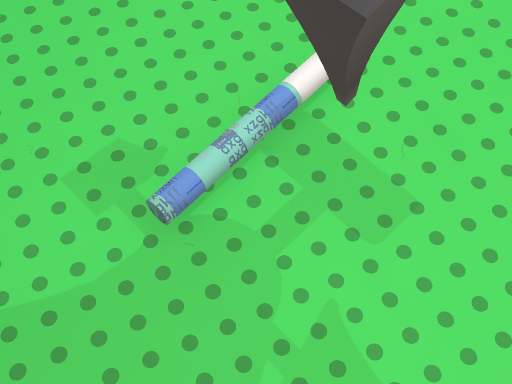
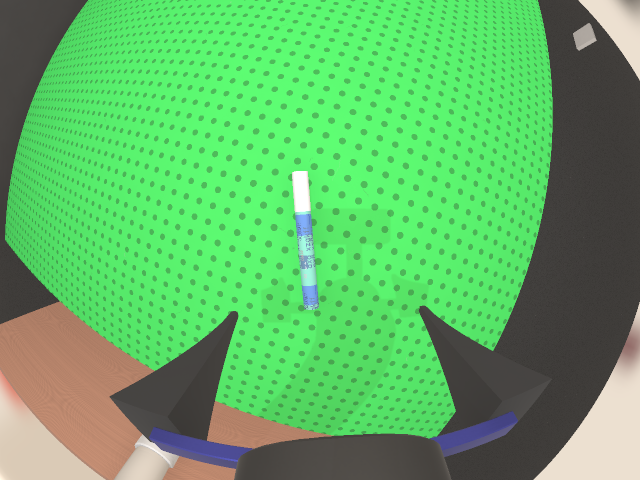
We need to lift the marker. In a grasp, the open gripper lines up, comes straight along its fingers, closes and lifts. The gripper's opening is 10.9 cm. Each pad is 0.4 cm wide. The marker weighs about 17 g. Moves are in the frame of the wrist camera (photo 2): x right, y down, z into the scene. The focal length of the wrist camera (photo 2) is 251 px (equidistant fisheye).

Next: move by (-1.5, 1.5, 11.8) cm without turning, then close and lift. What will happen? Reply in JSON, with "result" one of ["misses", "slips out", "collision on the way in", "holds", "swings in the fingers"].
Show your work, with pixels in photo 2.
Open fingertips: (260, 294) and (362, 293)
Their height above the table: 0.6 cm
Way in: clear.
The fingers overlap it by 1.1 cm from their tips.
Width at the pads: 1.5 cm
Once gripped, the pads press on it head-on.
Weight: about 17 g
Center of mass: (305, 241)
The pads can hold that.
Answer: {"result": "holds"}

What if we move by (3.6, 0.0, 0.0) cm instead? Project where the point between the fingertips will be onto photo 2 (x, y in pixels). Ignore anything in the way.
(390, 312)

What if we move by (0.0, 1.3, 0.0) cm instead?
(329, 334)

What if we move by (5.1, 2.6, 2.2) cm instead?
(399, 337)

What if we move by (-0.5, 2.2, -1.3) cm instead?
(321, 358)

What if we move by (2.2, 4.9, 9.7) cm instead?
(347, 332)

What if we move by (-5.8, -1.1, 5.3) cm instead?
(254, 279)

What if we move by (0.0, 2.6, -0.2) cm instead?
(329, 355)

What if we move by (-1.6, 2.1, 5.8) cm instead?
(307, 318)
